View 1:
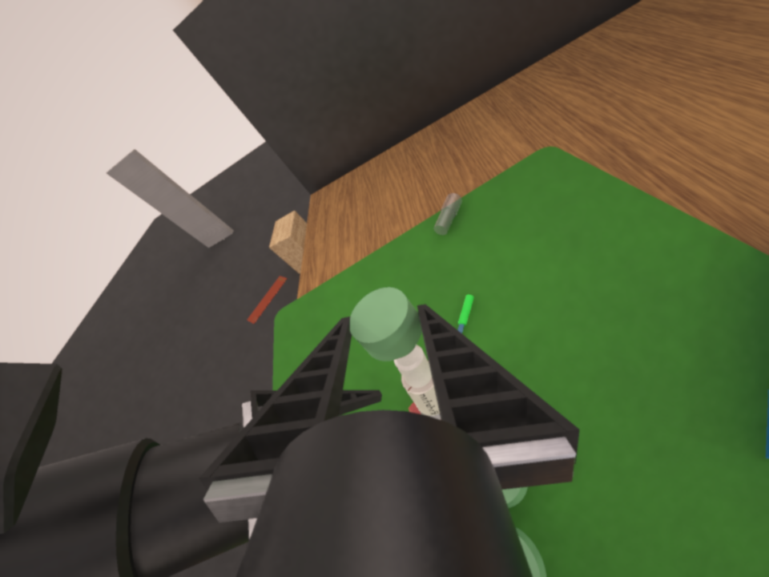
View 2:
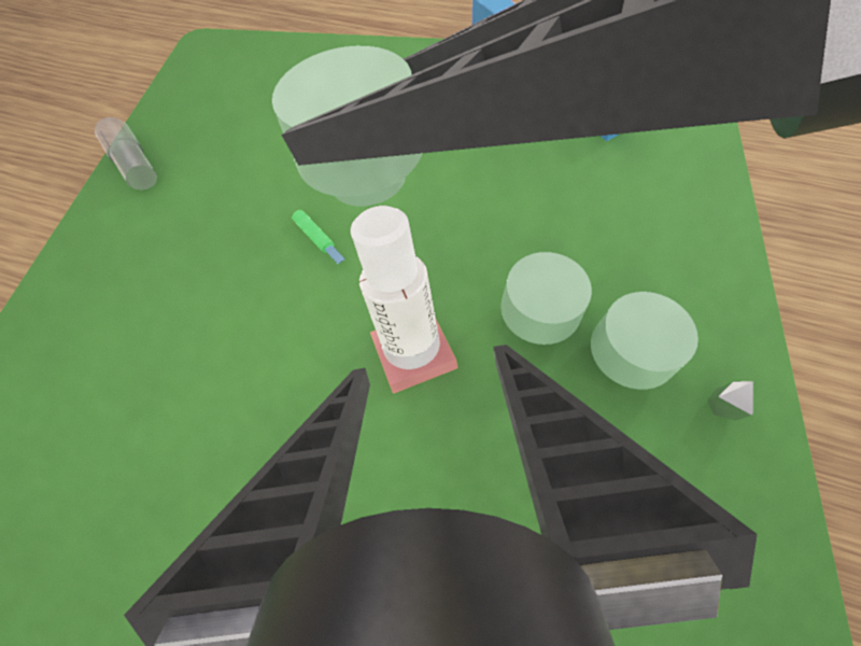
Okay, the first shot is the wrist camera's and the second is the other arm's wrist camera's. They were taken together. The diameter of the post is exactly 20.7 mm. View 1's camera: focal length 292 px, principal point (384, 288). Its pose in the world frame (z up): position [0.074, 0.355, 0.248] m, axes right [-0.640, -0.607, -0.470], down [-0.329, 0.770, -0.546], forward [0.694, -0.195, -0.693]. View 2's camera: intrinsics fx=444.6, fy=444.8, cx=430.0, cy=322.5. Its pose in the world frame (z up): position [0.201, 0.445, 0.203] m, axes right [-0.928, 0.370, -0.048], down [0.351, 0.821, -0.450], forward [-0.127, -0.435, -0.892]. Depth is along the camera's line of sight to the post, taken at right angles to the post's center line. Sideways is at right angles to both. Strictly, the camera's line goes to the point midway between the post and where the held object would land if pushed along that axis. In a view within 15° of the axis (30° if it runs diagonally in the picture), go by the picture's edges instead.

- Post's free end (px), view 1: (407, 355)
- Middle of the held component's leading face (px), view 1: (400, 340)
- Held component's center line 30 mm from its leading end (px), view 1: (378, 314)
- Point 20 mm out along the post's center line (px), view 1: (398, 338)
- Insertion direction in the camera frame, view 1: [0.35, 0.68, 0.64]
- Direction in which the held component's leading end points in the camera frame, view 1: [0.45, 0.61, 0.66]
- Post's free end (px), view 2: (378, 221)
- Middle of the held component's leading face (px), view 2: (368, 178)
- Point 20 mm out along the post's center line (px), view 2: (364, 172)
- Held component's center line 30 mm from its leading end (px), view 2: (342, 89)
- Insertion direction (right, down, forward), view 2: [0.12, 0.60, 0.79]
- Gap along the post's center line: 17.5 mm
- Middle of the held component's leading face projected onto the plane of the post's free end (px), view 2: (379, 220)
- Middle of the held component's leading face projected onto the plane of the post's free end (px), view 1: (408, 355)
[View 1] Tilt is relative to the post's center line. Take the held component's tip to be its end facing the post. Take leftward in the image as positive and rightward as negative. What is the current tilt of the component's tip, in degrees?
-7°
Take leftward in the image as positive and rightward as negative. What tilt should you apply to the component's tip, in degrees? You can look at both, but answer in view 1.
7°
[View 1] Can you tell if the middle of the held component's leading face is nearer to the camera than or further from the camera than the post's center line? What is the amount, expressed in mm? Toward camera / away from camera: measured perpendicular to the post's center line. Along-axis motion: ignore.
Nearer, 0.4 mm
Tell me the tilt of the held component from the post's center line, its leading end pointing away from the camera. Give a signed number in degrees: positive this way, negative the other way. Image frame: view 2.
7
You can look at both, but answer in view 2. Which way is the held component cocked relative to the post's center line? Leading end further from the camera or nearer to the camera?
Further
